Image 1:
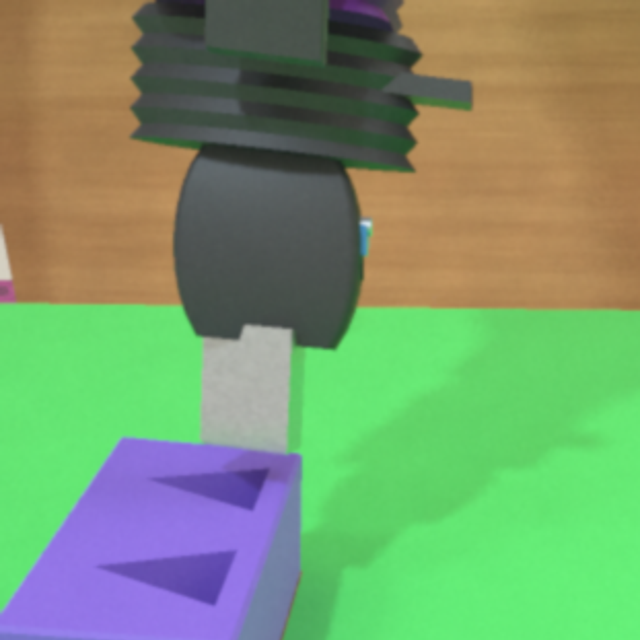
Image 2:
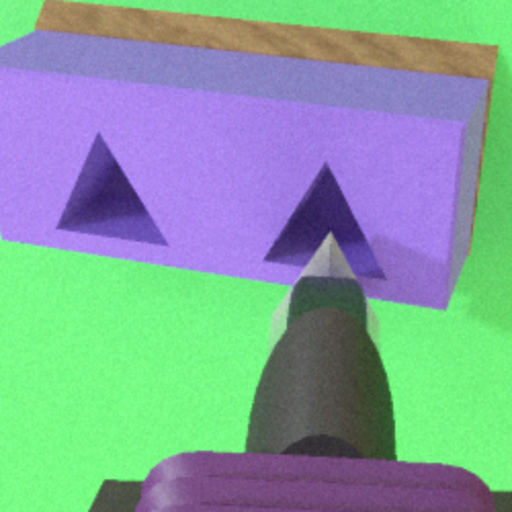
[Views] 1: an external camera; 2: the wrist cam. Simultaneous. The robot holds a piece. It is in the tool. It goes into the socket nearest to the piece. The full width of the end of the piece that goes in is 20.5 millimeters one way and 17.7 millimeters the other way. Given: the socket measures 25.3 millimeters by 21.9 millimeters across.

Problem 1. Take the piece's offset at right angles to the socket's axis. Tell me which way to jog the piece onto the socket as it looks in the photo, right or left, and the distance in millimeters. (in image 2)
Left, 2.5 millimeters

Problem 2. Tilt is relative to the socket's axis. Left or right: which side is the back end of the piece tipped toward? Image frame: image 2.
Right

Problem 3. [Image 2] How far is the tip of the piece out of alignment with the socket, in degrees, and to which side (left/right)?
14.8 degrees, left

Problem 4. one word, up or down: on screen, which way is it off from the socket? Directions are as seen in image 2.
down

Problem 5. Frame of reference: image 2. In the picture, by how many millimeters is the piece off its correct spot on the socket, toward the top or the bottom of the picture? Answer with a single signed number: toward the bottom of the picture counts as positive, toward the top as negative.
+7.1 mm

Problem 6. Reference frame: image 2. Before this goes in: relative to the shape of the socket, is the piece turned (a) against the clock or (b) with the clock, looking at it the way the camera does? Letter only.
b

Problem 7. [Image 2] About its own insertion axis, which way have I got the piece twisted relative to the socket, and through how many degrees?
Clockwise, through 1.8 degrees.
